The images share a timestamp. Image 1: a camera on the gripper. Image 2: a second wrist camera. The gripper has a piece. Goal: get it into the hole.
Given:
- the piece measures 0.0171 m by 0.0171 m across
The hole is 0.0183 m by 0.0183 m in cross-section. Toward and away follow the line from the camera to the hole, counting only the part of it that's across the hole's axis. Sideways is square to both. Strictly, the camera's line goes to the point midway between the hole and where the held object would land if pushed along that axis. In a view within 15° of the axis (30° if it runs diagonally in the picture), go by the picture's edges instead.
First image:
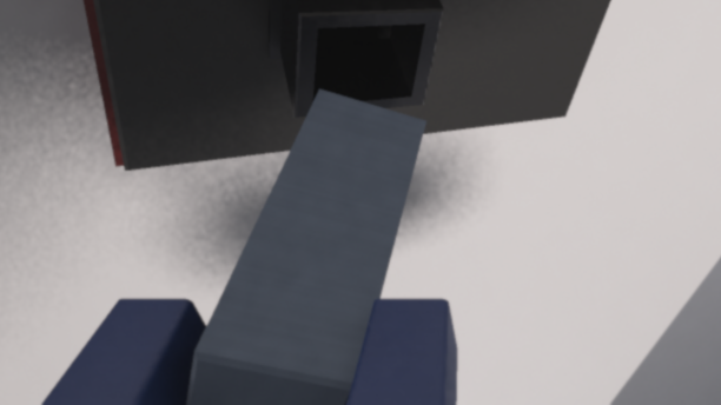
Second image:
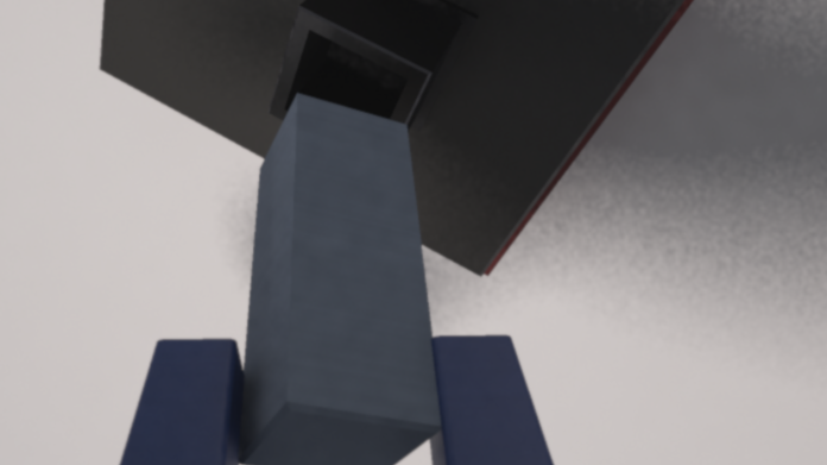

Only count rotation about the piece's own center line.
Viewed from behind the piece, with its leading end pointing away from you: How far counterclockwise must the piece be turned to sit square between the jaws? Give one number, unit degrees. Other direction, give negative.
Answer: 23

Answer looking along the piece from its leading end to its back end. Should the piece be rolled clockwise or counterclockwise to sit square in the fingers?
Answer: clockwise
